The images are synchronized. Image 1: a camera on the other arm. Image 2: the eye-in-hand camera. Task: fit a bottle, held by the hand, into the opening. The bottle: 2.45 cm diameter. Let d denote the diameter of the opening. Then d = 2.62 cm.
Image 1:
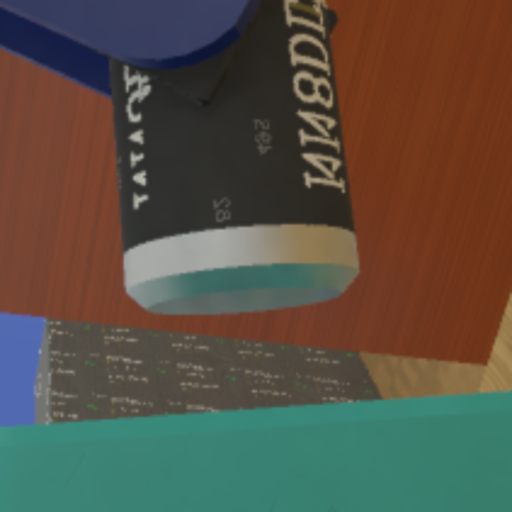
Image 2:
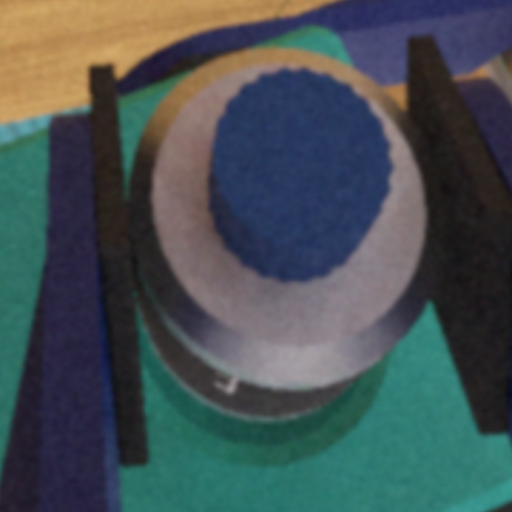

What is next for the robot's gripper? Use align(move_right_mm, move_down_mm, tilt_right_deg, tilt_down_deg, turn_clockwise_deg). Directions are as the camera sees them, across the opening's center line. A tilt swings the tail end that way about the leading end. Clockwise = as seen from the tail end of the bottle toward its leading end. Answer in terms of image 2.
align(0.2, 0.3, 0, 0, 0)
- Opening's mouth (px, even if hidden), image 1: (250, 412)
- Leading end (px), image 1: (243, 302)
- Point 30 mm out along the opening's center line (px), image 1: (223, 130)
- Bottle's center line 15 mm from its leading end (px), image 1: (229, 163)
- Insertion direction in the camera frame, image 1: [0.07, 0.96, -0.25]
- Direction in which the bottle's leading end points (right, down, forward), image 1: [0.07, 0.96, -0.25]
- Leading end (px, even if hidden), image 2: (256, 284)
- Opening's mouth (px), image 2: (252, 305)
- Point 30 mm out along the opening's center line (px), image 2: (272, 251)
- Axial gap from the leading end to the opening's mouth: 11.3 mm
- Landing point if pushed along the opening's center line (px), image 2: (250, 302)
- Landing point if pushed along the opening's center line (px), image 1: (254, 412)
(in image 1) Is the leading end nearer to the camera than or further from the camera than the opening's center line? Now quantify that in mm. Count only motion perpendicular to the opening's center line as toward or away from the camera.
0.1 mm further
